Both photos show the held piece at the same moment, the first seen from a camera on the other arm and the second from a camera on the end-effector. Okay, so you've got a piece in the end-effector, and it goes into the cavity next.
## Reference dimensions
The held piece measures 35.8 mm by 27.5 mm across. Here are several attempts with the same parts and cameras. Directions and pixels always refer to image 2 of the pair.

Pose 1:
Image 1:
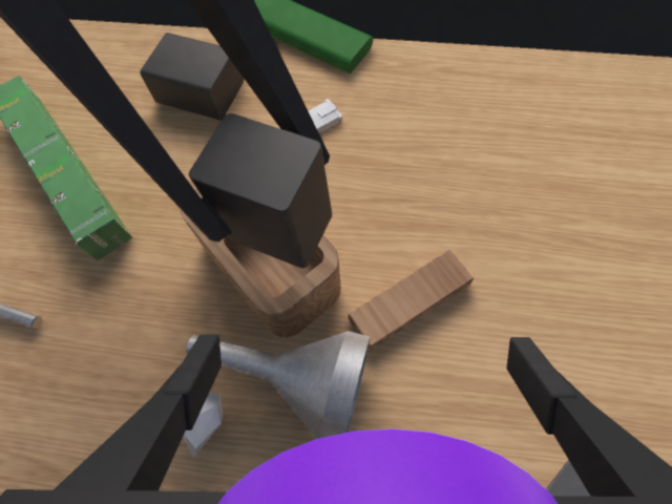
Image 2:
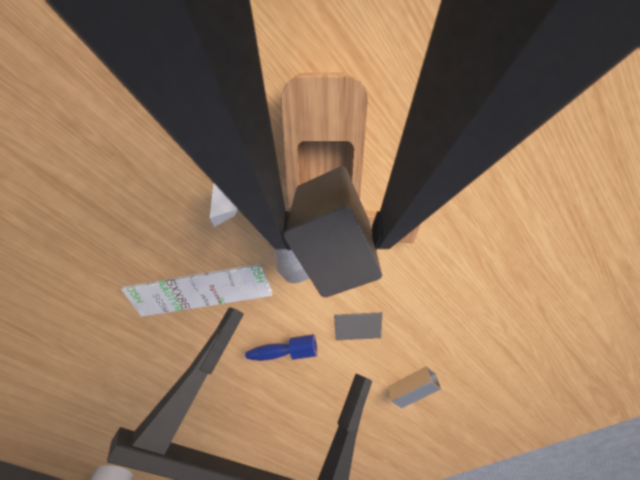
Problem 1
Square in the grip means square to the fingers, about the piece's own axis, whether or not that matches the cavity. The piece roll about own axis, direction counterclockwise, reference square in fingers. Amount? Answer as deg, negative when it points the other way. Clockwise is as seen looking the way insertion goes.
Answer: +26
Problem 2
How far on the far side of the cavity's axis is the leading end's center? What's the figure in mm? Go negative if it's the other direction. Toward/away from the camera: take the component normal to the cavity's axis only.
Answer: +6.7
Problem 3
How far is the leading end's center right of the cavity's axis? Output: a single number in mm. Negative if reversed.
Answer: +3.6
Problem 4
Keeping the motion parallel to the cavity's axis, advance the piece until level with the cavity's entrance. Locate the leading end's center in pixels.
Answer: (331, 186)

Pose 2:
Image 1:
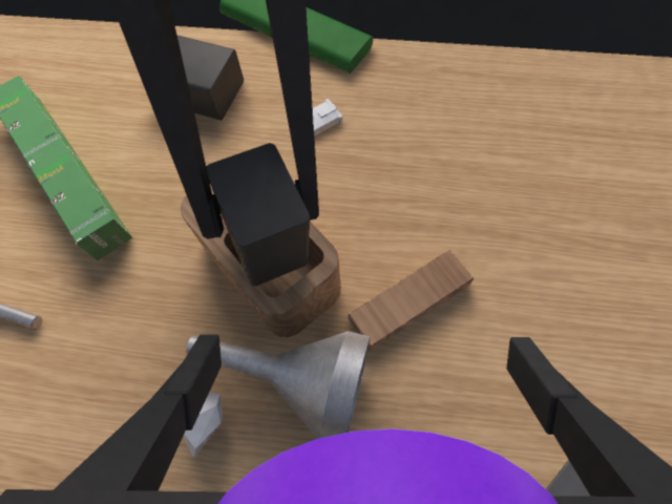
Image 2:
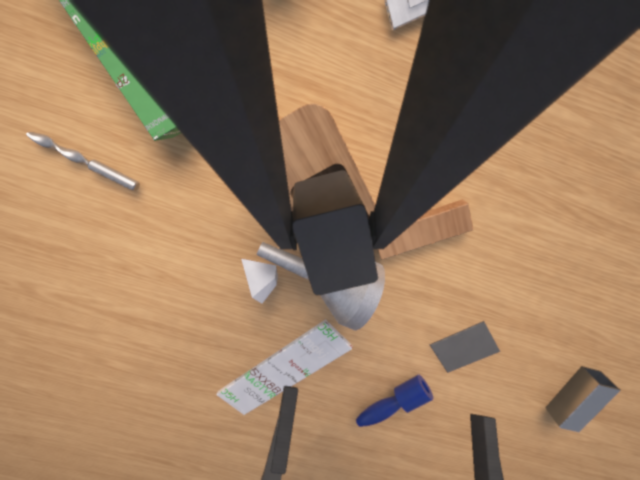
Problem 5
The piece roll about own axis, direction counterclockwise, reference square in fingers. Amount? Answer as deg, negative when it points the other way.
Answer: +14
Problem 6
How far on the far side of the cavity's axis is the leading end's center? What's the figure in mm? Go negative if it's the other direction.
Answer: -1.4
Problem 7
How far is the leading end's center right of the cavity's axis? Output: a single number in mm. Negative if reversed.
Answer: -2.4
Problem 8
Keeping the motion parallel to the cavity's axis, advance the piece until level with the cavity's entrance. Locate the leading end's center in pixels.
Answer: (327, 205)

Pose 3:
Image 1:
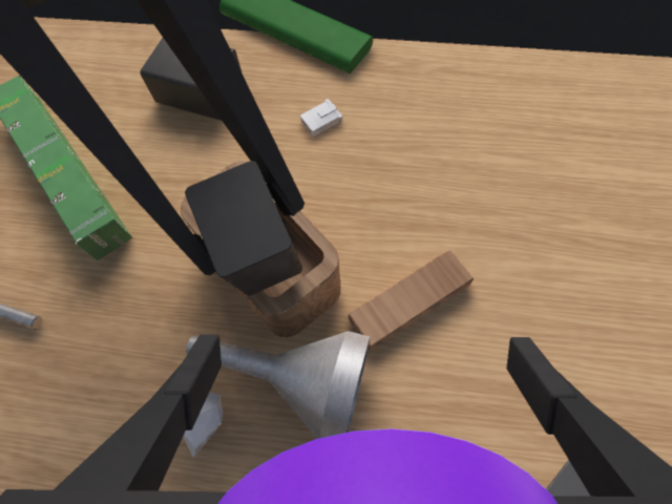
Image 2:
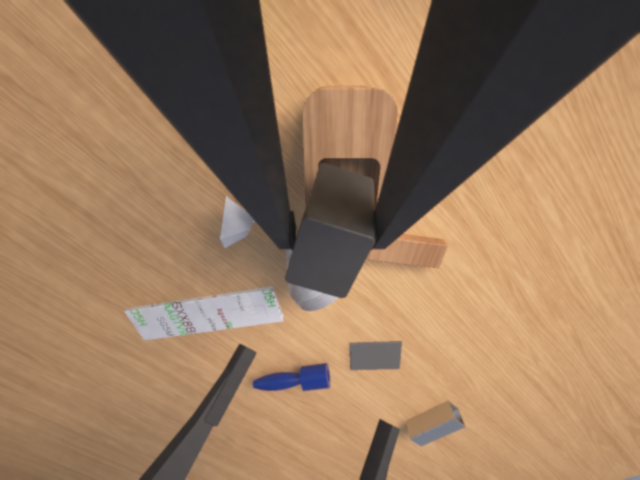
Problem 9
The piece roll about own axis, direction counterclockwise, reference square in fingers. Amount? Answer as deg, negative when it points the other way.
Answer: -15
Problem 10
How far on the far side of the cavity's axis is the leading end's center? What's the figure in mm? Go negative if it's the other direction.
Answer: -1.0
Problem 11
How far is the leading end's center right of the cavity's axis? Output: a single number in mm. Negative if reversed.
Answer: -5.8
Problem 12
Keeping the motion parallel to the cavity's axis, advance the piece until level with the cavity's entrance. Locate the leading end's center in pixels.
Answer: (336, 195)
